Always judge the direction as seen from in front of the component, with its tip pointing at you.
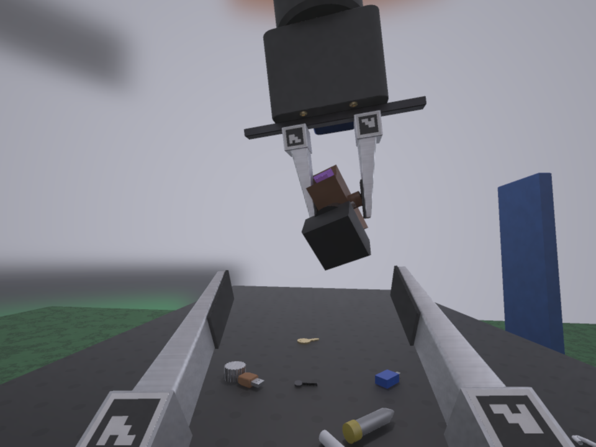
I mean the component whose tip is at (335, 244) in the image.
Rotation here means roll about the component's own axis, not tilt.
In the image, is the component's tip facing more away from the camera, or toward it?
Toward
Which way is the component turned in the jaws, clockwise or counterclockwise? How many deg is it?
Counterclockwise, 19 degrees
